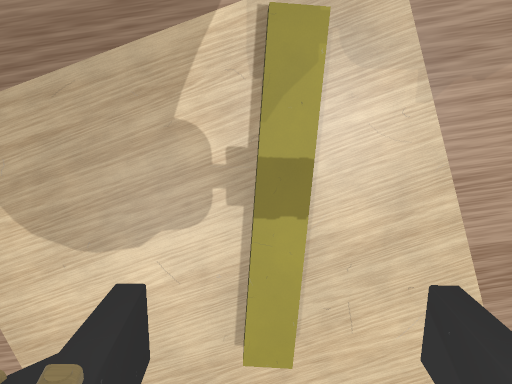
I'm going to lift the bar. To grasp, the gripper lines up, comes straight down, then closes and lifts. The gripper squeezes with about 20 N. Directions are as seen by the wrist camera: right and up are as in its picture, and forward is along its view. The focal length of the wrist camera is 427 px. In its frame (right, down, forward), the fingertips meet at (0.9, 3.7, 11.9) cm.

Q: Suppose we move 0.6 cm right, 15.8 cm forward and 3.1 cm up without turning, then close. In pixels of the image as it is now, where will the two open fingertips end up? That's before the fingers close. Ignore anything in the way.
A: (218, 199) and (337, 200)

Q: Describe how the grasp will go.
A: It's held firmly, and lifts cleanly.
